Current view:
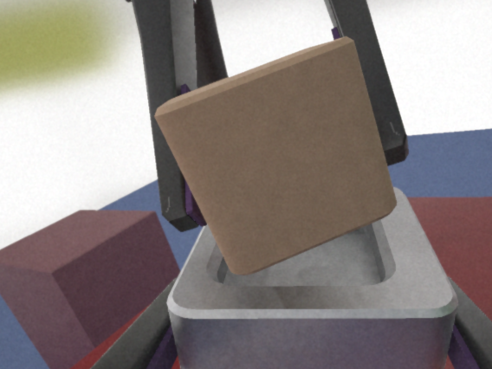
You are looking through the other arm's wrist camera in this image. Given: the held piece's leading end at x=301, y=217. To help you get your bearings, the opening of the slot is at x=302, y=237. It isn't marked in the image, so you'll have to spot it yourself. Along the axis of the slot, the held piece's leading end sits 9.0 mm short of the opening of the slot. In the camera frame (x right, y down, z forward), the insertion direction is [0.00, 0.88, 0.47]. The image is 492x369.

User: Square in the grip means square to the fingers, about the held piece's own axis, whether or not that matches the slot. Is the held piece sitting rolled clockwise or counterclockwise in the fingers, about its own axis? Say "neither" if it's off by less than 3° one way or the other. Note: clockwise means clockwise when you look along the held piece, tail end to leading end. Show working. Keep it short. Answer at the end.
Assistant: Across its leading end, its midline runs from x=232, y=246 to x=368, y=189
Square in the fingers, that would run from x=233, y=239 to x=373, y=195
So it's rolled about 15° counterclockwise
=> Counterclockwise
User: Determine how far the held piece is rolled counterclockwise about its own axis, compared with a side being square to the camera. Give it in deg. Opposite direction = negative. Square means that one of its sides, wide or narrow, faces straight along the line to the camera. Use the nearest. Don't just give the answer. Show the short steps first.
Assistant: Across its leading end, its midline runs from x=232, y=246 to x=368, y=189
Square to the camera, that would run from x=231, y=244 to x=370, y=191
So it's rolled about 5° counterclockwise
=> 5
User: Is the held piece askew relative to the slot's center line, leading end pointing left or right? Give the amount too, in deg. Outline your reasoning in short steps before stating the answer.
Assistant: Leading end at x=301, y=217
30 mm back along its center line: x=247, y=77
If it were straight, that would be at x=298, y=68
The difference has a component of 51.8 px left
At about 5.45 px/mm, that's 51.8 / 5.45 = 9.5 mm
Its tail end leans asin(9.5 / 30) = 18° that way, so its leading end points right
=> Right, 18°
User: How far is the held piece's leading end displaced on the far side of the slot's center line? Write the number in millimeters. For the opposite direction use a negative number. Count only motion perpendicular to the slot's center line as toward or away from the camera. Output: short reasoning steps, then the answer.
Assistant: Leading end at x=301, y=217, slot at x=302, y=237
Gap along the axis ≈ 9.0 mm
Pushed straight in, it lands at x=302, y=253
Its miss has a component of 16.6 px closer to the camera
Scale that way ≈ 2.11 px/mm
Offset = 16.6 / 2.11 = 7.9 mm
=> -7.9
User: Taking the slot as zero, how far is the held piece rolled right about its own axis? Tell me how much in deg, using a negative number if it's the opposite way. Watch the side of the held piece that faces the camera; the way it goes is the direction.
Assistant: 15
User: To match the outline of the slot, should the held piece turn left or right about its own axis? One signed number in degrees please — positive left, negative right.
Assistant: 15
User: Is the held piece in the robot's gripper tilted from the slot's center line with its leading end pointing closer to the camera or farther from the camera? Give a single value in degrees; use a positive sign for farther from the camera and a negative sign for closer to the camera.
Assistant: -3
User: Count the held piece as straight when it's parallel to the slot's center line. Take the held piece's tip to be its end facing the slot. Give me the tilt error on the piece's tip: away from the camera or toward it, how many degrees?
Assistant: Toward the camera, 3°
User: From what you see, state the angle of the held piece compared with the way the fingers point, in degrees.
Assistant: 55°
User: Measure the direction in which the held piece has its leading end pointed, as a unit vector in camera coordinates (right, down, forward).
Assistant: [0.32, 0.85, 0.41]
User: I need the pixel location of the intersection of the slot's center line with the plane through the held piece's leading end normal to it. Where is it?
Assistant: x=301, y=203
